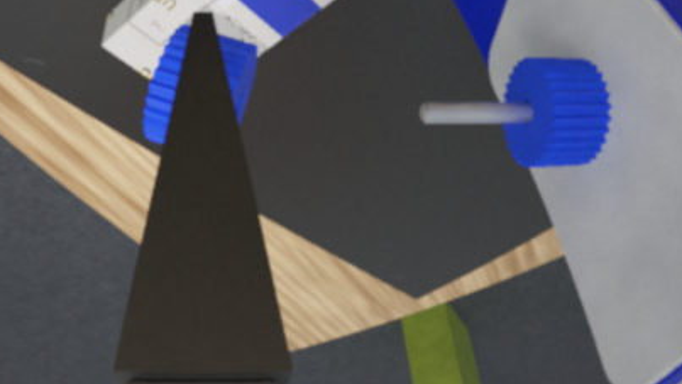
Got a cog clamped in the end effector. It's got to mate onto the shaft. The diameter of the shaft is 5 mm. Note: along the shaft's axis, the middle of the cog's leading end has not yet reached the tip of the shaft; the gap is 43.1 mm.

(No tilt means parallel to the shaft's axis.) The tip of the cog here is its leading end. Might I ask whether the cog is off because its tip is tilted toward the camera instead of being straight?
Yes
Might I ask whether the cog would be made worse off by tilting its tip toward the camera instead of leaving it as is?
Yes
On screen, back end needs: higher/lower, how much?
Lower, 17.1°
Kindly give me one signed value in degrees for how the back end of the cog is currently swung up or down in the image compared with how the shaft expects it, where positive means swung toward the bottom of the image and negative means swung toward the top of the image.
-17.1°
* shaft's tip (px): x=422, y=113
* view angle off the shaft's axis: 69.6°
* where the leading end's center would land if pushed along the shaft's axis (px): x=425, y=104
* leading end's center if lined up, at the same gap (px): x=238, y=113
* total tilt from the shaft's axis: 20.4°
